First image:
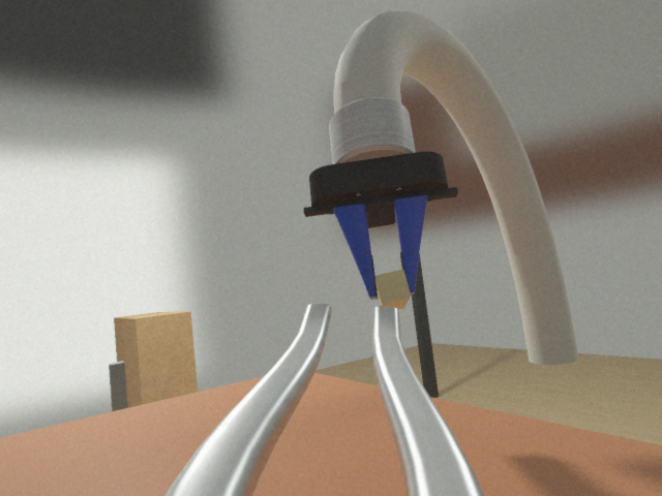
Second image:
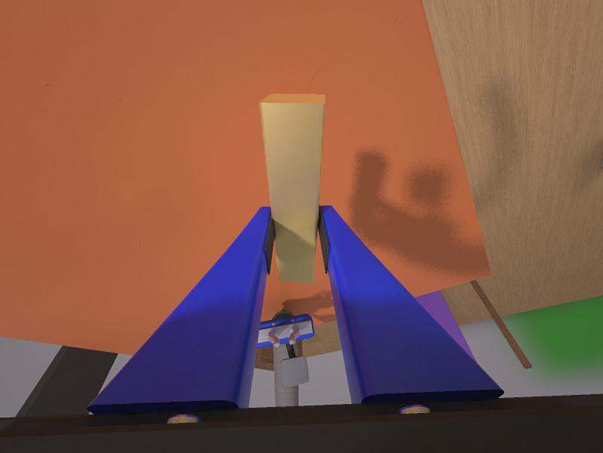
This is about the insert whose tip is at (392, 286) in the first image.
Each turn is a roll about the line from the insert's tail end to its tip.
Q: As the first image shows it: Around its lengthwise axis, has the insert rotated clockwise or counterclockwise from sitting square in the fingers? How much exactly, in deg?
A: Counterclockwise, 7°
